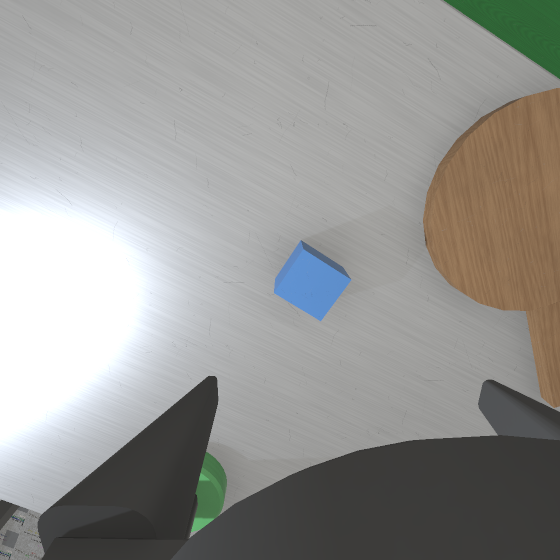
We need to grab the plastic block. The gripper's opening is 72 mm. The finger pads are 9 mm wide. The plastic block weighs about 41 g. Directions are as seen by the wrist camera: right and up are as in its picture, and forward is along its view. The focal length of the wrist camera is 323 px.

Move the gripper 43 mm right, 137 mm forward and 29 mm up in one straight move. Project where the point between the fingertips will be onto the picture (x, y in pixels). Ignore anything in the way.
(368, 282)

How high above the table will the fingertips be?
23 mm

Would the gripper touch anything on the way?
Yes
